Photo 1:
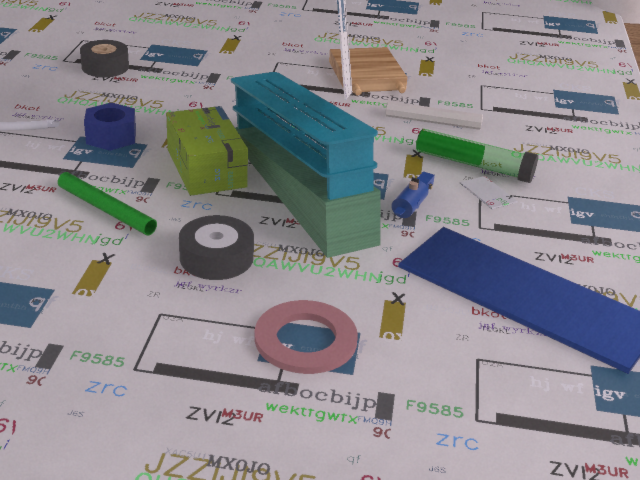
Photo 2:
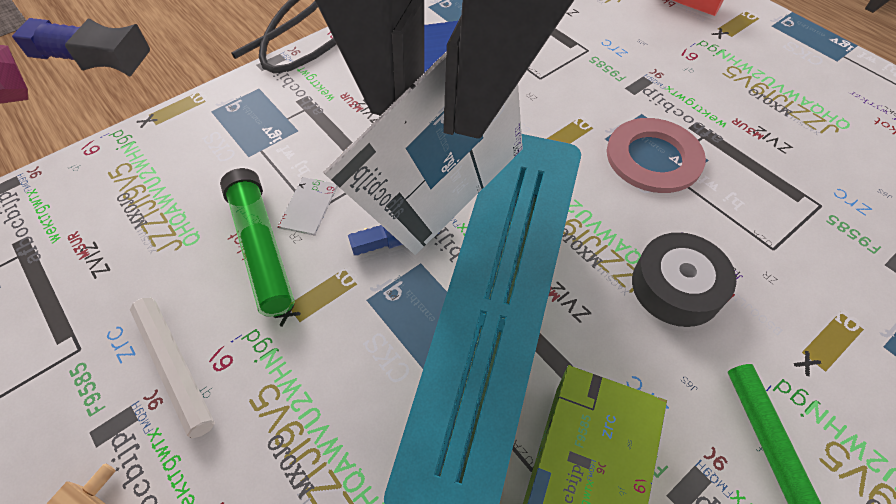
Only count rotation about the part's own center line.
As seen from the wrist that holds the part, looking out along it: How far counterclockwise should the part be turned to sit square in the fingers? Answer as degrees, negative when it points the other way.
30
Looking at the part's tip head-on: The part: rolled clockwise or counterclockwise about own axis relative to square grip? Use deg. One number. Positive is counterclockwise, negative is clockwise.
30
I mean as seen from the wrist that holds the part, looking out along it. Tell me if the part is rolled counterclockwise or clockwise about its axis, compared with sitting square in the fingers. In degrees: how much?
clockwise, 30°
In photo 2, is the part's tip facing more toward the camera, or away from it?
away
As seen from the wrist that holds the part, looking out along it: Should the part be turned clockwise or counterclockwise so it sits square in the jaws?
counterclockwise
